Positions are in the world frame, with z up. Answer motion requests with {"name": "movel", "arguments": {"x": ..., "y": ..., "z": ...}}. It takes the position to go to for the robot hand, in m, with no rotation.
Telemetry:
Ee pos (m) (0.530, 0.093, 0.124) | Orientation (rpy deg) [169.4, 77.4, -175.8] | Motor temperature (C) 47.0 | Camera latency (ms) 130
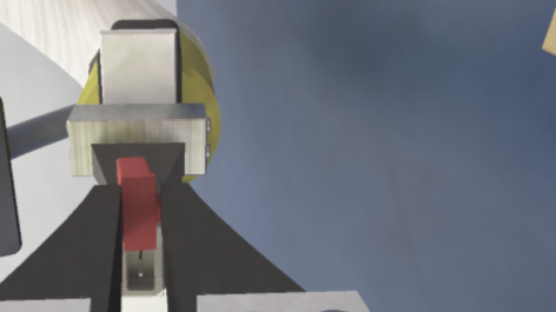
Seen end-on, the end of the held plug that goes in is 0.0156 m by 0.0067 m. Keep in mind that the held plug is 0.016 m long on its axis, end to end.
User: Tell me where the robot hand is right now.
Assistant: (0.530, 0.093, 0.124)
